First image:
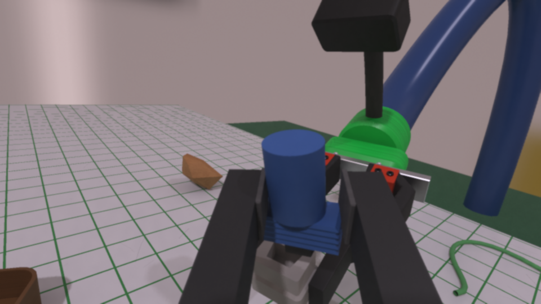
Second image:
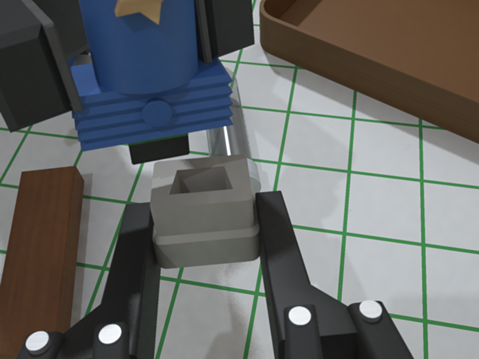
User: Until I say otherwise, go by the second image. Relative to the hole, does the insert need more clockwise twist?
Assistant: Yes.
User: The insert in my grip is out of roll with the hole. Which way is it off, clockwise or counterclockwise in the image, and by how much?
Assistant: Counterclockwise, by 13°.
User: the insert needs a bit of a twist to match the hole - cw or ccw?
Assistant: cw
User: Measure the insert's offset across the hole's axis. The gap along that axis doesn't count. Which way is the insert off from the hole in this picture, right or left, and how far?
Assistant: Left, 9.7 mm
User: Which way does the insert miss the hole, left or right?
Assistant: left
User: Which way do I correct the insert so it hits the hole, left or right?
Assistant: right
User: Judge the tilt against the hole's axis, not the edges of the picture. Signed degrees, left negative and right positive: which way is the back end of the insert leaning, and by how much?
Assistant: +3°
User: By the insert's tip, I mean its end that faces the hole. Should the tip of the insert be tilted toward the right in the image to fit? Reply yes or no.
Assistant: yes
